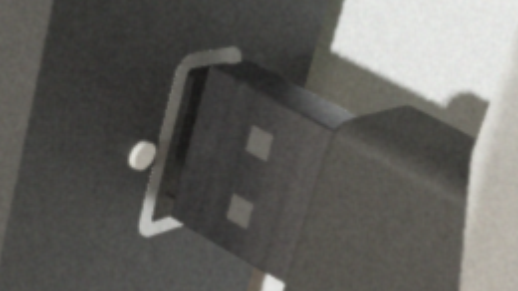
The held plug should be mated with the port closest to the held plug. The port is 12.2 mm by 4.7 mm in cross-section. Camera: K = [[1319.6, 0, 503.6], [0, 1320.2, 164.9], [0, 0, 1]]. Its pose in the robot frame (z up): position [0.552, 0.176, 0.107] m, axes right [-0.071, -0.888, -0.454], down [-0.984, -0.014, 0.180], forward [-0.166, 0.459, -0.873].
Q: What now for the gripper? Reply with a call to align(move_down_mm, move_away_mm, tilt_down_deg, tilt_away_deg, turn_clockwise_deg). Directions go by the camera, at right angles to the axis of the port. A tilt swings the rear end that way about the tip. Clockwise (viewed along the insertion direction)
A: align(0.9, 0.0, 0, 0, -1)
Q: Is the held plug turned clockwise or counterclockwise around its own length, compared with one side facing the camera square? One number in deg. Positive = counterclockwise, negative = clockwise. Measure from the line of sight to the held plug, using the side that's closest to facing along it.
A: 26
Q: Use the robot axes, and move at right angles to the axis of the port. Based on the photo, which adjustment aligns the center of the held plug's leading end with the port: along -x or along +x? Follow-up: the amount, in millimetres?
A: 0.7 mm -x
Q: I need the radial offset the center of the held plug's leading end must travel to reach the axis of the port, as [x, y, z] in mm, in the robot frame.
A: [-0.7, 0.3, 0.4]
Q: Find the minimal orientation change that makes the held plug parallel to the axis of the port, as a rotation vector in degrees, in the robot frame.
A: [0, 0, 0]
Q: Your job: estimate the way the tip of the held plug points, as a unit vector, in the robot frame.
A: [0.42, 0.91, 0.00]
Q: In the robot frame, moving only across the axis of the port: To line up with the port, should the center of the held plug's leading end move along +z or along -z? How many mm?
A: 0.4 mm +z
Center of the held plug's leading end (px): [208, 138]
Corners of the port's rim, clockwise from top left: [187, 68], [231, 60], [192, 209], [149, 223]
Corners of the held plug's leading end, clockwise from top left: [208, 64], [248, 58], [208, 205], [167, 217]
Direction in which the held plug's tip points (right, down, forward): [-0.84, -0.42, 0.35]
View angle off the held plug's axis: 58°
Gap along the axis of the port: 1.1 mm
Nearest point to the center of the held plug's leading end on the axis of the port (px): [202, 148]
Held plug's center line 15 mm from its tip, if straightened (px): [375, 230]
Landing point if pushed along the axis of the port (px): [196, 131]
